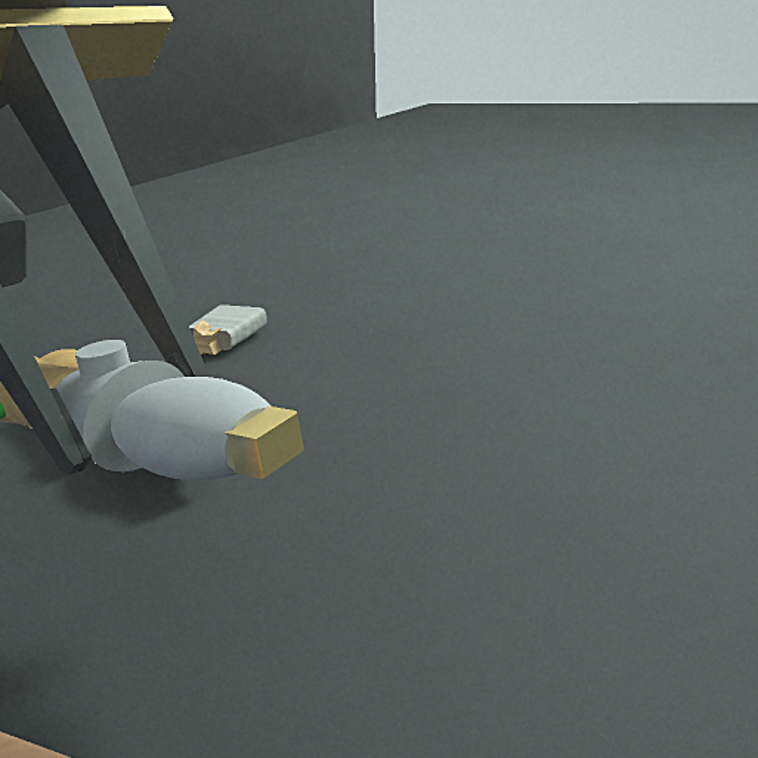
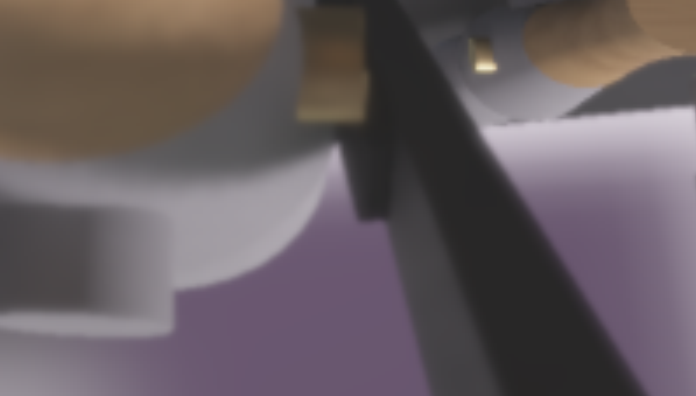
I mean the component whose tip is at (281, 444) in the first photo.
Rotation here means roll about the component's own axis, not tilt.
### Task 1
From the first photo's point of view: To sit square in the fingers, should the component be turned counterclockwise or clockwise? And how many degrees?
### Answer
clockwise, 5°
